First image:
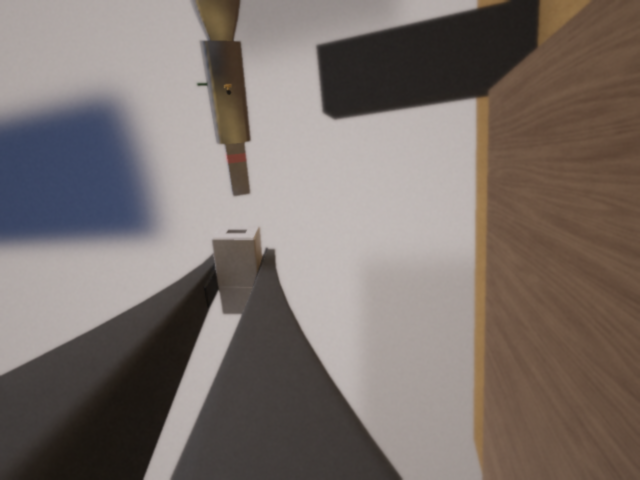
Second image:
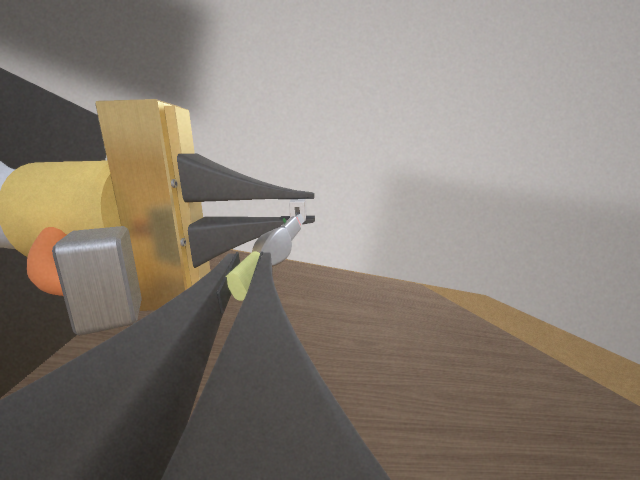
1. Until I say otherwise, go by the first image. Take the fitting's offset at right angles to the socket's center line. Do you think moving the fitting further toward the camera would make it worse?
No
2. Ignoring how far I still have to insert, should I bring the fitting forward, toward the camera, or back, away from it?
I should bring it forward.
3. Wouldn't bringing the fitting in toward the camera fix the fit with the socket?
Yes
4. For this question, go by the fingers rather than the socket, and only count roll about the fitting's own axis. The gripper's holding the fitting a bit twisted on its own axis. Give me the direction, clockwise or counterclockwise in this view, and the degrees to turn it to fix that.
Clockwise, 24°
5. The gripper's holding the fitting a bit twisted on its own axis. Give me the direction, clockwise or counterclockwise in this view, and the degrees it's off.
Counterclockwise, 24°
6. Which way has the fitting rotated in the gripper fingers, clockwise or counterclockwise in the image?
Counterclockwise
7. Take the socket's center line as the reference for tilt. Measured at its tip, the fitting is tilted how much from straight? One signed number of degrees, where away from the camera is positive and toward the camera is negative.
+9°
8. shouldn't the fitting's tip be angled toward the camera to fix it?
yes
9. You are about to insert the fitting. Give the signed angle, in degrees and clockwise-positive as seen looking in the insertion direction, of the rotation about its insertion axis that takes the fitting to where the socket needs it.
+24°
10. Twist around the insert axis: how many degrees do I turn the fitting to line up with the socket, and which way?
24°, clockwise
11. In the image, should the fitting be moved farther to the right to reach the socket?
No
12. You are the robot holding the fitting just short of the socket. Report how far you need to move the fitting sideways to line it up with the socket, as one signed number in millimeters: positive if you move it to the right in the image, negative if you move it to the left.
-2.2 mm
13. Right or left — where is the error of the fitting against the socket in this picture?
Right
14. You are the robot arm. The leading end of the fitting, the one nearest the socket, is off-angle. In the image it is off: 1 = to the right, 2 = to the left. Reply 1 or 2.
1
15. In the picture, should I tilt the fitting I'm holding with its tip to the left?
Yes
